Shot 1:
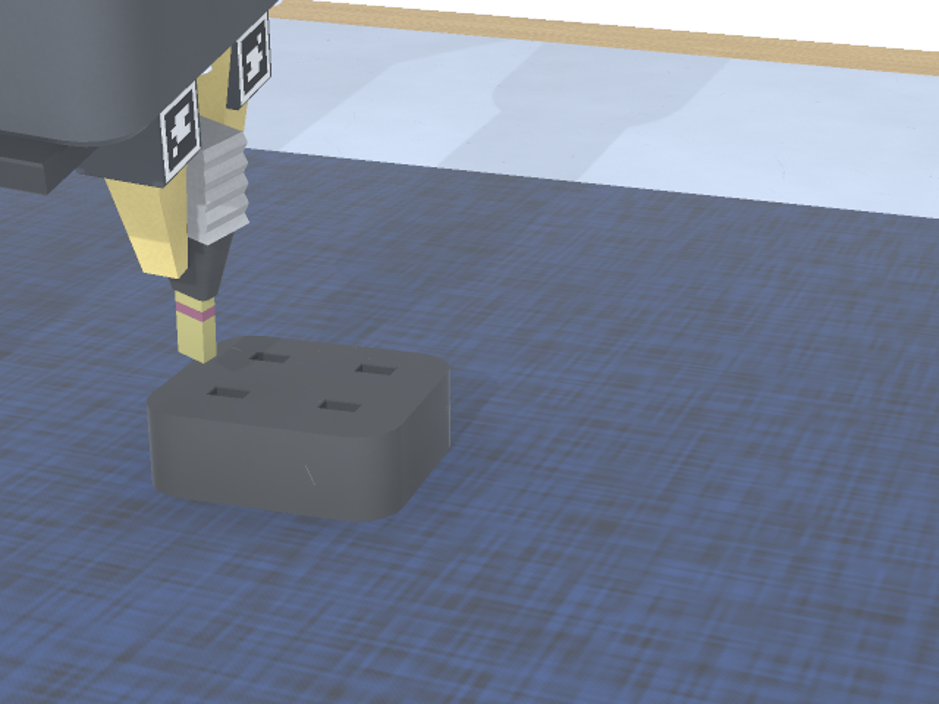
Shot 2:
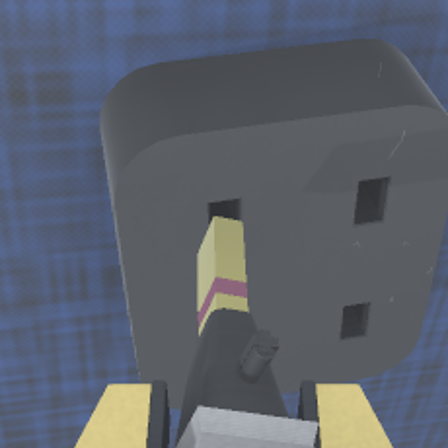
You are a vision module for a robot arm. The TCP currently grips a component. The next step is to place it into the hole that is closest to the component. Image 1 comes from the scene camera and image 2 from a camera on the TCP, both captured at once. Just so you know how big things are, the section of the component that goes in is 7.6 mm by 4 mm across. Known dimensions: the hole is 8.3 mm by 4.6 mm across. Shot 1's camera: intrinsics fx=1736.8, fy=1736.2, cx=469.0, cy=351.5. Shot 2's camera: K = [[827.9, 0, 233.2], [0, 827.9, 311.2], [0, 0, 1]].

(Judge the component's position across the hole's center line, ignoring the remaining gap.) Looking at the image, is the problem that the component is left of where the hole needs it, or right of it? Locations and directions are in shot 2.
It's left of it.
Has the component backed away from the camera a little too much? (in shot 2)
No
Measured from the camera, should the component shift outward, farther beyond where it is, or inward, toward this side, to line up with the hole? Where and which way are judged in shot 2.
Outward
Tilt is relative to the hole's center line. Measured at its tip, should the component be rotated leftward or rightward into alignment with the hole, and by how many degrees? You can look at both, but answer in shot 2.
Leftward, 11°
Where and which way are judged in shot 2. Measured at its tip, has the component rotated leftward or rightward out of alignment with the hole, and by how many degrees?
Rightward, 11°
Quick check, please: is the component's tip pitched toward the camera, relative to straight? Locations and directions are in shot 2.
Yes
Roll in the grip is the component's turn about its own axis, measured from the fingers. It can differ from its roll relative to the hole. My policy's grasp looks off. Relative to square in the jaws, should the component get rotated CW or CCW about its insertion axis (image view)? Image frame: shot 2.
CCW
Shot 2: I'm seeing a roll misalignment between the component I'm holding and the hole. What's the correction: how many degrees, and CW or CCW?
18° CCW
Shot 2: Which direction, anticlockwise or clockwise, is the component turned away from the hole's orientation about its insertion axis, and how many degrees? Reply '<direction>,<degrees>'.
clockwise,18
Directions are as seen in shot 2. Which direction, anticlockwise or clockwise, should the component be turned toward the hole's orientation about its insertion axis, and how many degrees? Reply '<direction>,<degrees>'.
anticlockwise,18
